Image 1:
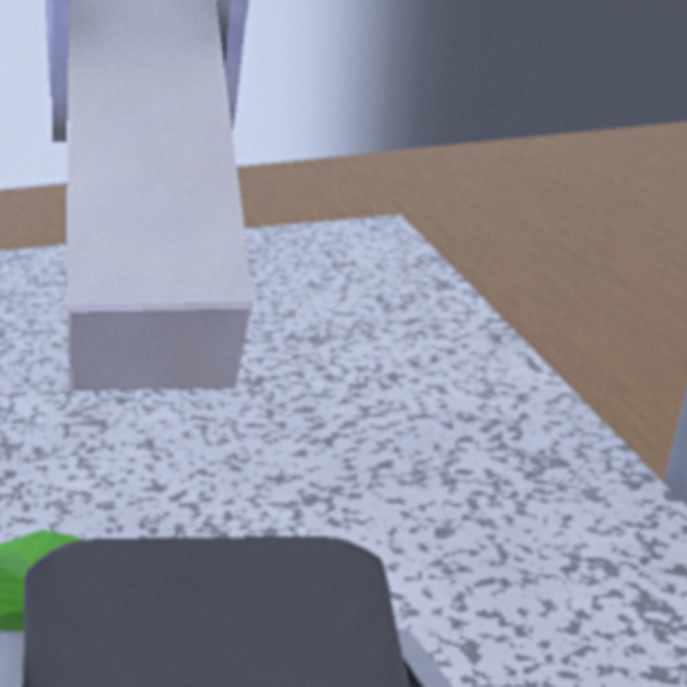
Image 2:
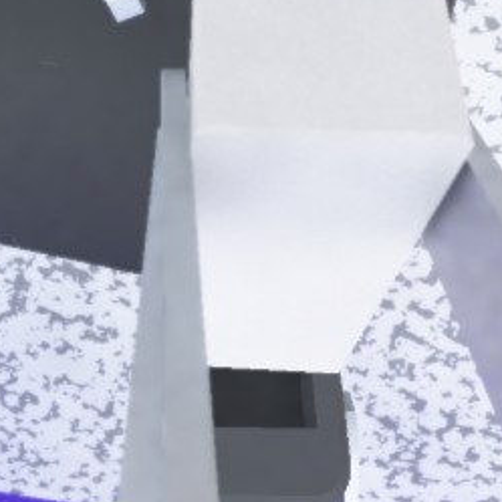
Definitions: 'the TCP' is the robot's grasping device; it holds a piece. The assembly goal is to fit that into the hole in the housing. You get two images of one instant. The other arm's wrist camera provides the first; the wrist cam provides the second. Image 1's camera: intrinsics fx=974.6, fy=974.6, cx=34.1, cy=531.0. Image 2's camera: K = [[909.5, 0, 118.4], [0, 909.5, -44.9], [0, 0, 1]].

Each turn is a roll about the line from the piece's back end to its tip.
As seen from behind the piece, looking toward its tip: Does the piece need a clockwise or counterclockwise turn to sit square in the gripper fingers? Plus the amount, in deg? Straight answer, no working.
2.6° counterclockwise

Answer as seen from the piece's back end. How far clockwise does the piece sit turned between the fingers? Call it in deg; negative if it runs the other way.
2.6

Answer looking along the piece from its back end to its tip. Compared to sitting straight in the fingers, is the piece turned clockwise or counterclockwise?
Clockwise

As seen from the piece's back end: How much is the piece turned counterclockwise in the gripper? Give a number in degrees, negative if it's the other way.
-2.6
